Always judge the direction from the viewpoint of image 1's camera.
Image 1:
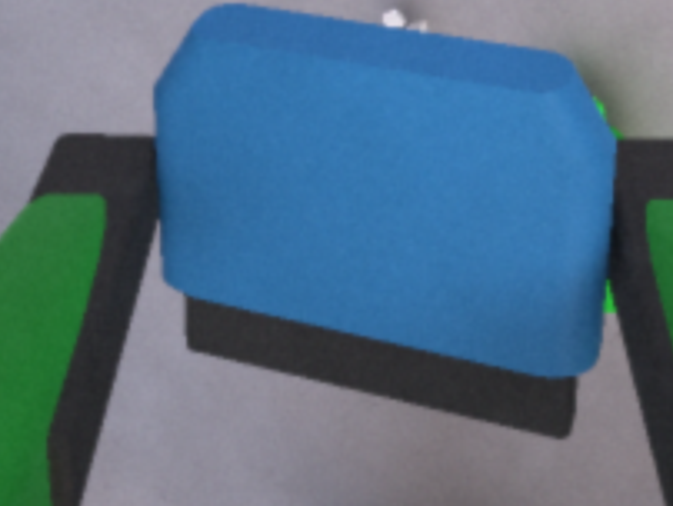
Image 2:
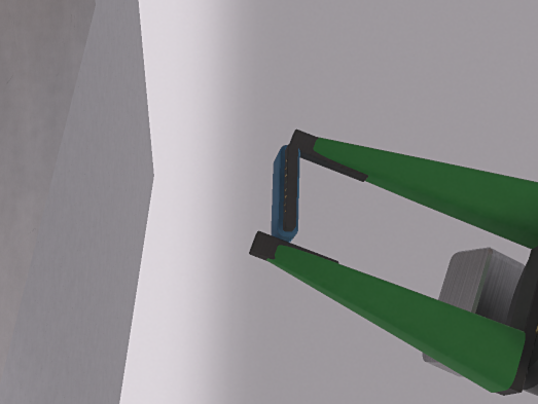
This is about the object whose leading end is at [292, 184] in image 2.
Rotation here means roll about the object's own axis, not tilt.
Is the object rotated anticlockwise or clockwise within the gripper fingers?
clockwise

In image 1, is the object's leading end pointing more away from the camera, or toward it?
away

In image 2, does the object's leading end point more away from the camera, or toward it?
toward

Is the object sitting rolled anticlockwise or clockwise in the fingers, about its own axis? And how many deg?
clockwise, 18 deg
